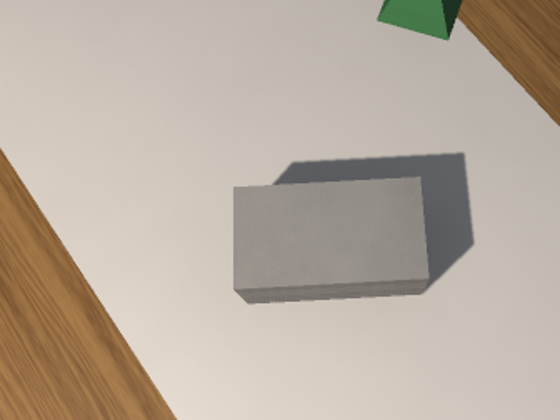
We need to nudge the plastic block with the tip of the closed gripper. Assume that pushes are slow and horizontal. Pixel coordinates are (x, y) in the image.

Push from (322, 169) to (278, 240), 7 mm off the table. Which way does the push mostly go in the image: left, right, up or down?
down

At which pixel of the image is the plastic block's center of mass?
(331, 242)

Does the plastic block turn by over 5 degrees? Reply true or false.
true
